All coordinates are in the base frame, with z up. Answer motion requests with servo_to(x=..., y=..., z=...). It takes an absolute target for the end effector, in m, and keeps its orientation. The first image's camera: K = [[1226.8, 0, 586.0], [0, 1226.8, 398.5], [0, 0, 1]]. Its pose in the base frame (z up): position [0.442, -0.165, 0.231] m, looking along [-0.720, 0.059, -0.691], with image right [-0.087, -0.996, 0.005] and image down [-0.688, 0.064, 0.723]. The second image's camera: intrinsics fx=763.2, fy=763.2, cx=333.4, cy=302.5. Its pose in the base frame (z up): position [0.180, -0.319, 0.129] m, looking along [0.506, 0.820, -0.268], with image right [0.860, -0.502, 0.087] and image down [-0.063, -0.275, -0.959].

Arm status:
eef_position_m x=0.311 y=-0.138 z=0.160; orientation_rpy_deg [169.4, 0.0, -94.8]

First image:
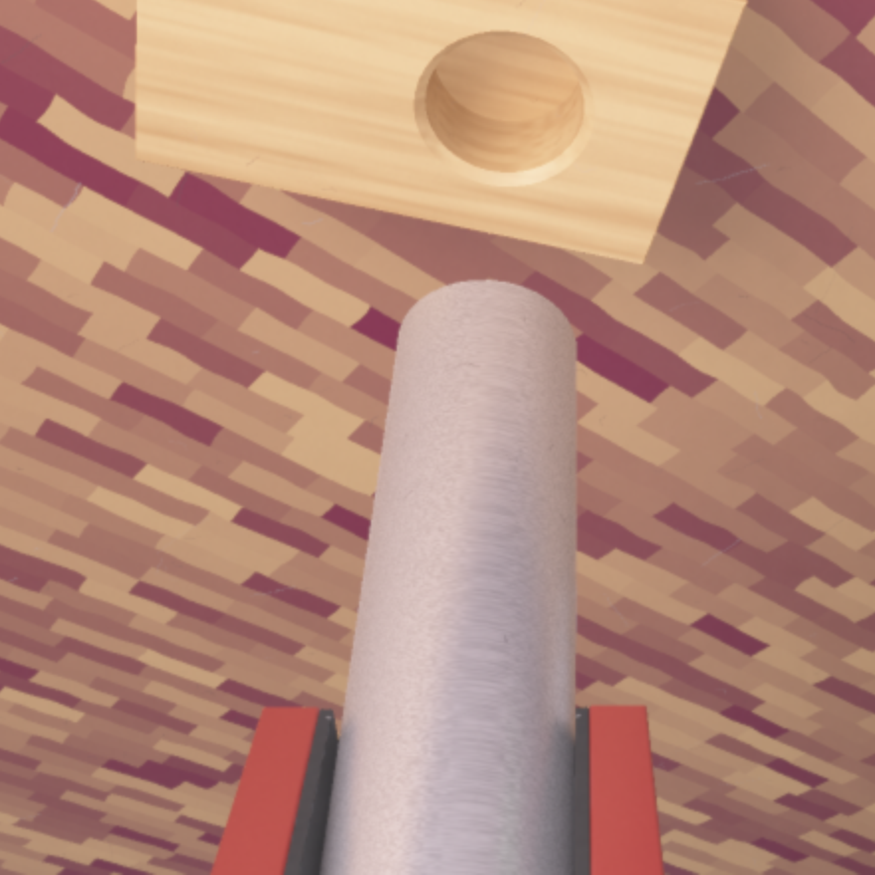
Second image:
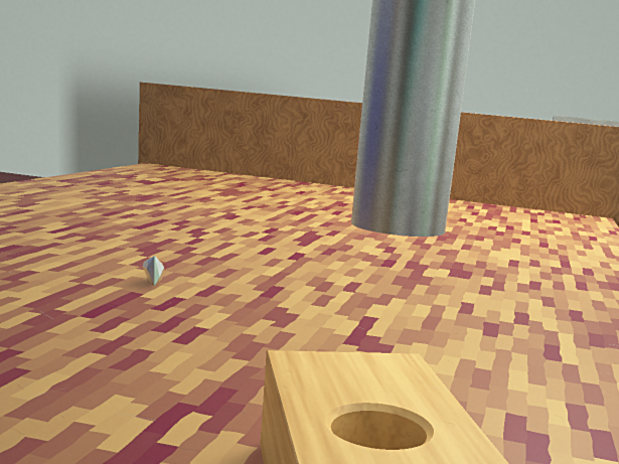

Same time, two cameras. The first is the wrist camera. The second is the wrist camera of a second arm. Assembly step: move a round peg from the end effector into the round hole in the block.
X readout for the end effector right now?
0.311 m

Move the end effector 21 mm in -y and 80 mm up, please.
servo_to(x=0.311, y=-0.159, z=0.240)
